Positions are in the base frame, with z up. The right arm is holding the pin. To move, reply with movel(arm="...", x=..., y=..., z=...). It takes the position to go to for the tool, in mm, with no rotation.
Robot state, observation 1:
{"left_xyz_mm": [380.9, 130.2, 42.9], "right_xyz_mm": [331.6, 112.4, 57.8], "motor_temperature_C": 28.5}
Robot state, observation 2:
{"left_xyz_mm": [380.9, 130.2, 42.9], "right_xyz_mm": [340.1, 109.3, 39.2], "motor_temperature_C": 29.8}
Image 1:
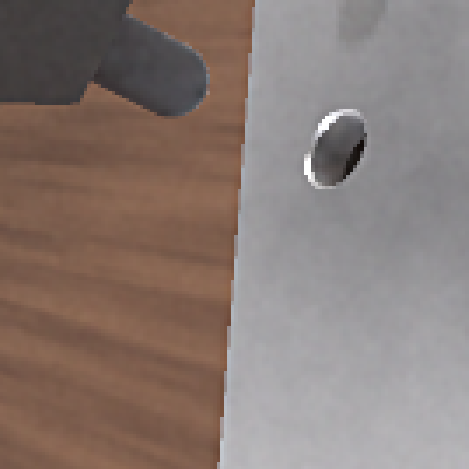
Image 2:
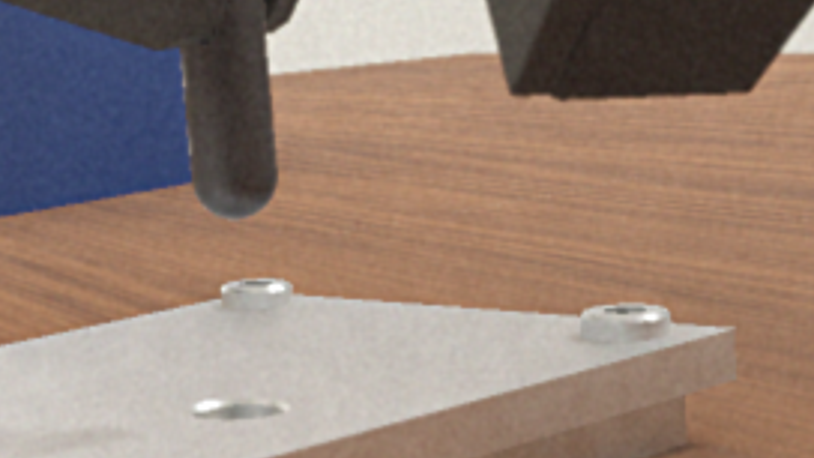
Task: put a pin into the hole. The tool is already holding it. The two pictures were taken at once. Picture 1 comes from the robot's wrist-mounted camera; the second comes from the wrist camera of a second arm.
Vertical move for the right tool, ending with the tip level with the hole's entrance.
movel(arm="right", x=340.1, y=109.3, z=25.5)
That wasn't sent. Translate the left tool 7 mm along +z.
movel(arm="left", x=380.9, y=130.2, z=49.9)
